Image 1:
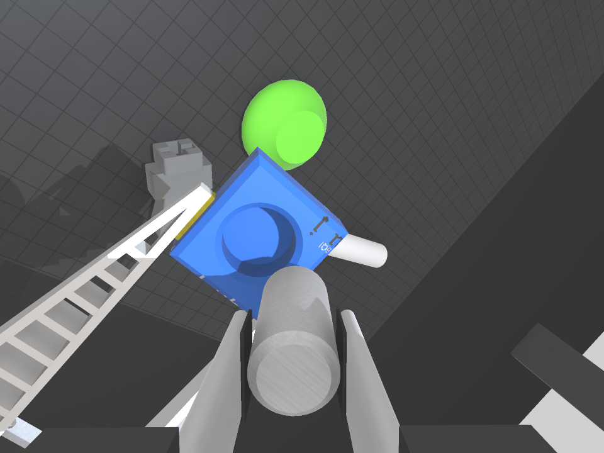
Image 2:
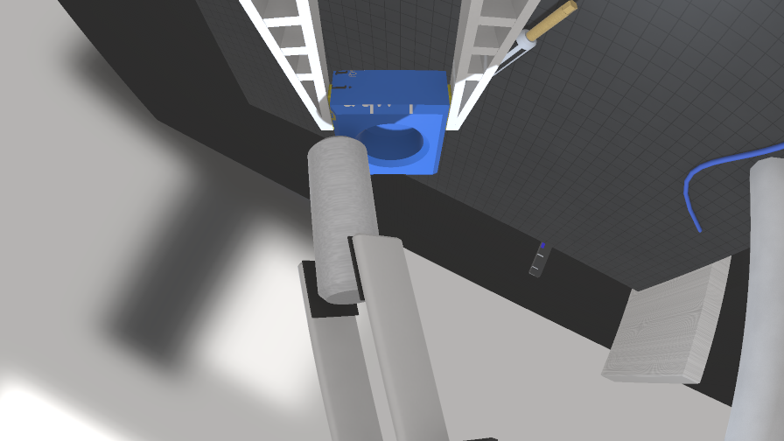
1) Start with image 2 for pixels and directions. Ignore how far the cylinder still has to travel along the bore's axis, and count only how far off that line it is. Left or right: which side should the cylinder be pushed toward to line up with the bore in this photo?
right
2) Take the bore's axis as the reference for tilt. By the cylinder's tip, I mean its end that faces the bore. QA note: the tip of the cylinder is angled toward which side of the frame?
Left
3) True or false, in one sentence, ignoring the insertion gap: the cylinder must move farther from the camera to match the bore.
True, it must move farther from the camera.
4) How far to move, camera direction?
2.7 mm away from the camera.
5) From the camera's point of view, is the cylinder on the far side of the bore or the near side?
The near side
